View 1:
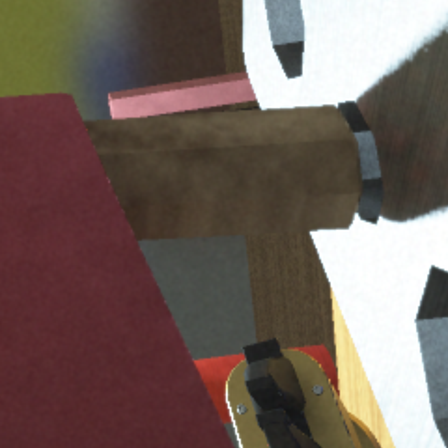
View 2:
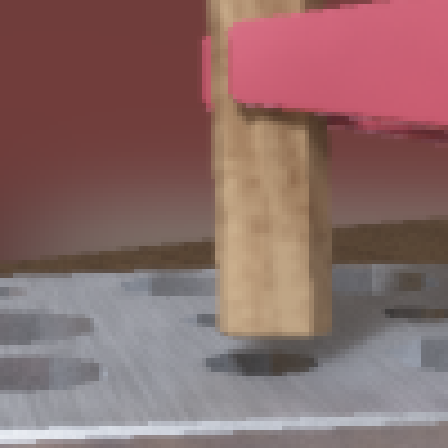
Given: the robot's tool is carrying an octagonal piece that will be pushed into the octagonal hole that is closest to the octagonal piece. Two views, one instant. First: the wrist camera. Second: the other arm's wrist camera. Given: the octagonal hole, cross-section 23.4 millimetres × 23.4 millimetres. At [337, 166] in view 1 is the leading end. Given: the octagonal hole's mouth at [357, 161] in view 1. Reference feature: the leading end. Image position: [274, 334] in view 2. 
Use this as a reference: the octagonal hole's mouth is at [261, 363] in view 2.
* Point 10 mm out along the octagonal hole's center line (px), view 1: [302, 168]
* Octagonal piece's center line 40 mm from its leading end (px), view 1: [118, 179]
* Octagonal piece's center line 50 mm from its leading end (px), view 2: [268, 95]
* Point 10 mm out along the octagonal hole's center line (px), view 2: [261, 315]
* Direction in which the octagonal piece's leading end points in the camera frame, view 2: [0.03, 0.99, 0.16]
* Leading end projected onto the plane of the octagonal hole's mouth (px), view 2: [274, 358]
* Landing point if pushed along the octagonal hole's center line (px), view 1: [366, 162]
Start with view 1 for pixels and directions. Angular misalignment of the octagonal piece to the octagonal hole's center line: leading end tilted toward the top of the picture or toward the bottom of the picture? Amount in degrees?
Down, 4°
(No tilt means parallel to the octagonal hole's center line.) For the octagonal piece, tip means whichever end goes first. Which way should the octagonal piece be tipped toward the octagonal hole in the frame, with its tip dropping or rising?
rising
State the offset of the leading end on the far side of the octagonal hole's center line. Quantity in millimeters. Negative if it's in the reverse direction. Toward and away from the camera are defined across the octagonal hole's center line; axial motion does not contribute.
-6
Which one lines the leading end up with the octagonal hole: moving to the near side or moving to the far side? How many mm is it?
Far side, 6 mm
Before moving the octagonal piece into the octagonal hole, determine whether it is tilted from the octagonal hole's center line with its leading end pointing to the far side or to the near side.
Far side
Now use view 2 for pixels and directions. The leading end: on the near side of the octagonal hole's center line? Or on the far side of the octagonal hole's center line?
Far side
